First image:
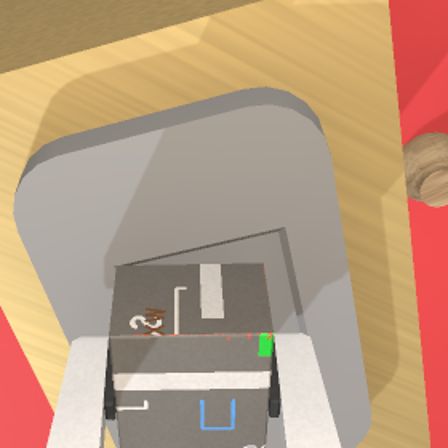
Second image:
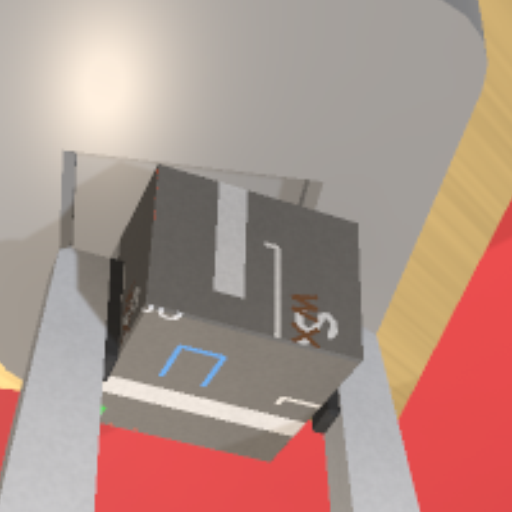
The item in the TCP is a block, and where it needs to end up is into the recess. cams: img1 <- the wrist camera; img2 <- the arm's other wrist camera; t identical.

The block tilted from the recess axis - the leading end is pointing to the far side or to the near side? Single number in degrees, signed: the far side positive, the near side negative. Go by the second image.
0

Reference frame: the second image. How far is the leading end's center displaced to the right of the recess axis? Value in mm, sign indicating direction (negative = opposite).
5

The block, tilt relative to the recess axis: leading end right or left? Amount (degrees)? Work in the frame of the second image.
0°

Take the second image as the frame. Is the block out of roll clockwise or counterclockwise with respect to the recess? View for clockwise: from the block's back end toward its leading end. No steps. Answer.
Clockwise

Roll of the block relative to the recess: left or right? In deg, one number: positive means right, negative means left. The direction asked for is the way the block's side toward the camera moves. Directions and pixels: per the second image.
14
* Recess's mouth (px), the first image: [218, 316]
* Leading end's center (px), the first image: [190, 322]
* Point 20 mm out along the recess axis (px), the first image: [222, 389]
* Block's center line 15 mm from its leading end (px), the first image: [191, 376]
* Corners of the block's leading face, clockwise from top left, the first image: [116, 264], [263, 262], [257, 374], [126, 376]
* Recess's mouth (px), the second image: [180, 249]
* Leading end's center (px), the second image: [220, 255]
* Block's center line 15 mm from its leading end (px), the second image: [216, 354]
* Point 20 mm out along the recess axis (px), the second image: [170, 384]
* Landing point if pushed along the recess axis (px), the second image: [220, 254]
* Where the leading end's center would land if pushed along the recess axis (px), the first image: [190, 322]
